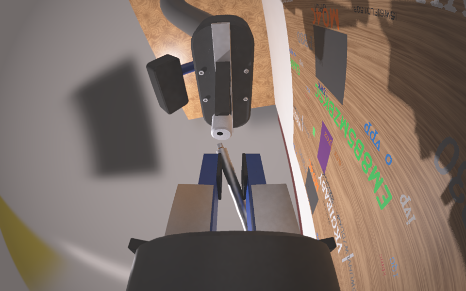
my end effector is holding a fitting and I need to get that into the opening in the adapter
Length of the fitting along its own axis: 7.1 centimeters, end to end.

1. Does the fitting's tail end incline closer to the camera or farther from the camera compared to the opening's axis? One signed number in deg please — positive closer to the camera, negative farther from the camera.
-18
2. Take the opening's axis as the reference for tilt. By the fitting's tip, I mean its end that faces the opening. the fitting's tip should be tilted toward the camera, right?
no
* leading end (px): [219, 143]
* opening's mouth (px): [219, 133]
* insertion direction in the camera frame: [0.00, -0.83, 0.55]
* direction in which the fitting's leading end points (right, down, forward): [-0.33, -0.91, 0.23]
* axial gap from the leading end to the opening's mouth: 9 mm
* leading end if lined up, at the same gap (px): [219, 143]
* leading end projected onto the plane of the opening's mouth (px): [219, 133]
